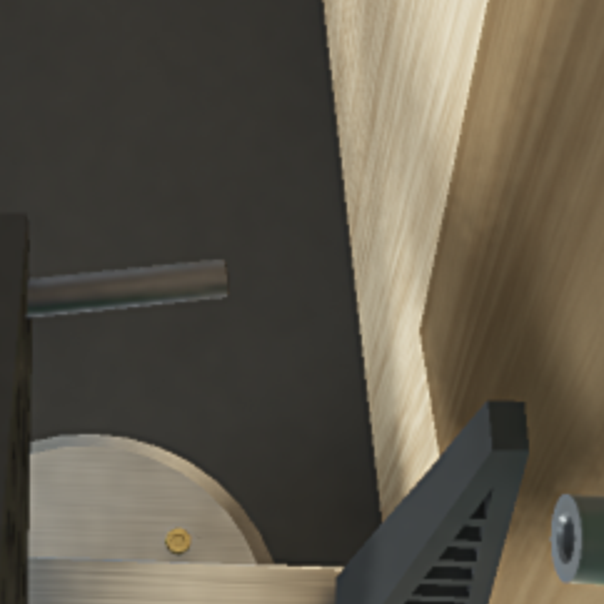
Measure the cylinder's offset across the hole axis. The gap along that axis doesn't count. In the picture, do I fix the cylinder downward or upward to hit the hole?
Fix it downward in the picture.

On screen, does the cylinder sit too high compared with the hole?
Yes

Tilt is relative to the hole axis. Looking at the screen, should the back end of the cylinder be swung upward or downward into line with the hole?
upward

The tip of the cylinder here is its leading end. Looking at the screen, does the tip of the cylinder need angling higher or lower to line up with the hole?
Lower

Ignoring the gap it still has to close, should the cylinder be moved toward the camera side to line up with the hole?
Yes

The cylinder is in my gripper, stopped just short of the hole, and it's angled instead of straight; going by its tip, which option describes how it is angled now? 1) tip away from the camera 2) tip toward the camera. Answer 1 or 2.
1
